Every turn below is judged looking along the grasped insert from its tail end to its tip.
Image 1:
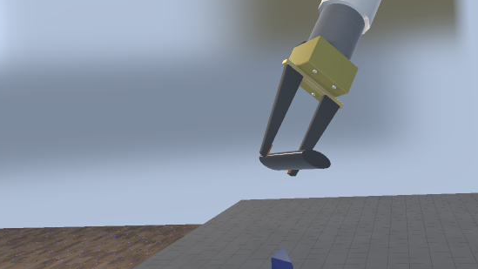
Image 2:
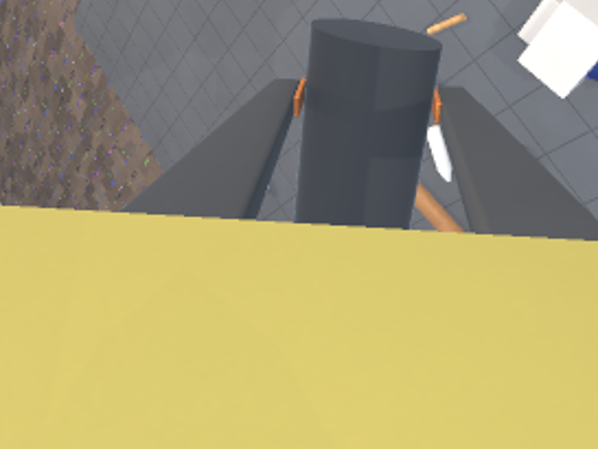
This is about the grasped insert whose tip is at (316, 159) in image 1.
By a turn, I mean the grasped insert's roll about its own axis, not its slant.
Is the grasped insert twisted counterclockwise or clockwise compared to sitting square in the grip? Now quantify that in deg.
10.8° clockwise
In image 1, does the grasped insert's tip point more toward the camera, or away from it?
Toward
